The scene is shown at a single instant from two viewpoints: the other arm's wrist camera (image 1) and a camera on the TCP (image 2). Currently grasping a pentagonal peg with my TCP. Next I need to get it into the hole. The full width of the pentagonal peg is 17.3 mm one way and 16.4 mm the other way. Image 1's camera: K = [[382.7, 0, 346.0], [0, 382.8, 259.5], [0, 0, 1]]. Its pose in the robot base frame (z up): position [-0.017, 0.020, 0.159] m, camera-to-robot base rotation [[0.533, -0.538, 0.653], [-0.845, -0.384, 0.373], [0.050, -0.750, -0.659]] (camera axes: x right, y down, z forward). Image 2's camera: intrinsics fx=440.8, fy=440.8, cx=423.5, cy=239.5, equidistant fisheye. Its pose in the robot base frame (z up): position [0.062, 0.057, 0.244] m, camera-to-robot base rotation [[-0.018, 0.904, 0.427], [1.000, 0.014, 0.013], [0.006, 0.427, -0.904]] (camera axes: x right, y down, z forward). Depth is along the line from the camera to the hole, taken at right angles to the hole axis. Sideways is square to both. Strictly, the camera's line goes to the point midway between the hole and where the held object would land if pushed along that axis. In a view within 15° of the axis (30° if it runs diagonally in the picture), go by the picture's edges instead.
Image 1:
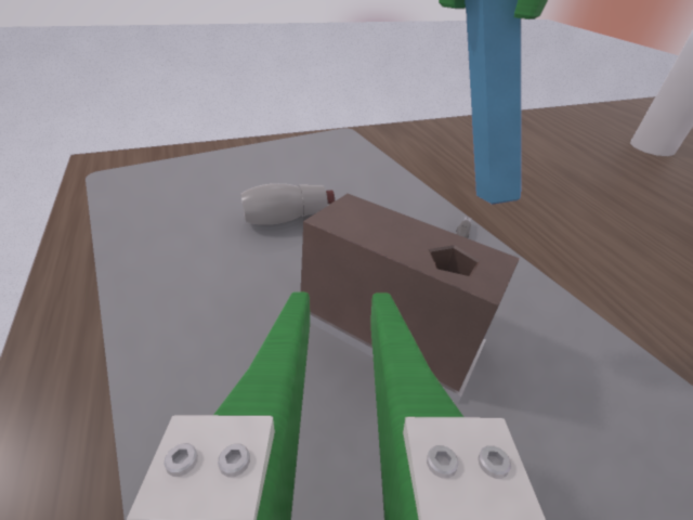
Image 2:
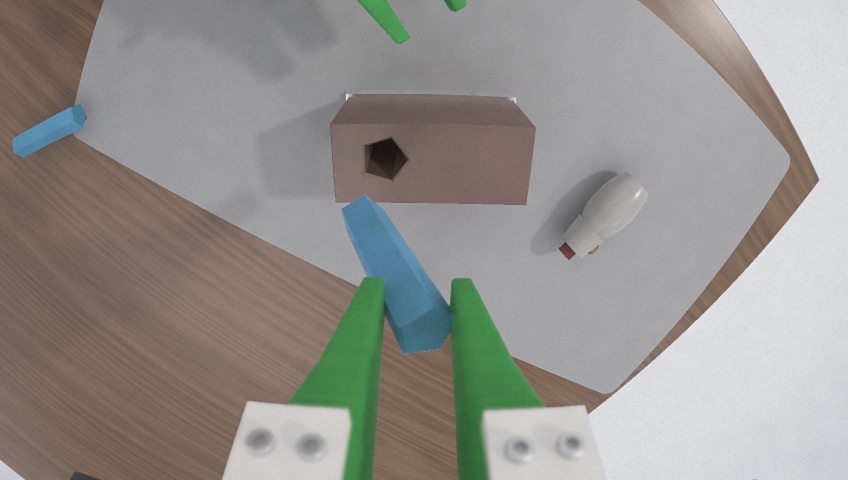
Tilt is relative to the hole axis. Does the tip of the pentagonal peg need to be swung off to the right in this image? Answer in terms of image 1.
No.
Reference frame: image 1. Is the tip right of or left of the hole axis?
right
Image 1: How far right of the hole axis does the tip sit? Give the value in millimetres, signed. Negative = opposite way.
8.8
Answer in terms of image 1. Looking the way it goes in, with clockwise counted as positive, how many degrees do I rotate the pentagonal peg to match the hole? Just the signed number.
+9
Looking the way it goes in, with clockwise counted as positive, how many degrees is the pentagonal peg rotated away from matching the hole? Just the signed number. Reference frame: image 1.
-9
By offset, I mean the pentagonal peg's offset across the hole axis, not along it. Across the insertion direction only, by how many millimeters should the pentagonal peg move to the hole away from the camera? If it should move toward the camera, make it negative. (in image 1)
-11.9 mm
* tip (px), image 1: (500, 196)
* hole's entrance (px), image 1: (454, 259)
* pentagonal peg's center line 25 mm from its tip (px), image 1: (498, 132)
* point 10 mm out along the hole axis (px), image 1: (460, 239)
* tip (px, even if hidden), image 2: (361, 214)
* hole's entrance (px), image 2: (384, 160)
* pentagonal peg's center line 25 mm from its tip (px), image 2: (377, 242)
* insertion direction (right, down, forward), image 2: [0.00, -0.52, 0.86]
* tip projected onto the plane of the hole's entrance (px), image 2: (368, 186)
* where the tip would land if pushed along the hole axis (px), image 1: (479, 252)
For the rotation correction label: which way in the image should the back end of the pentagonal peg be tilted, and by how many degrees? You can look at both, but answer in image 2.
Left, 18°
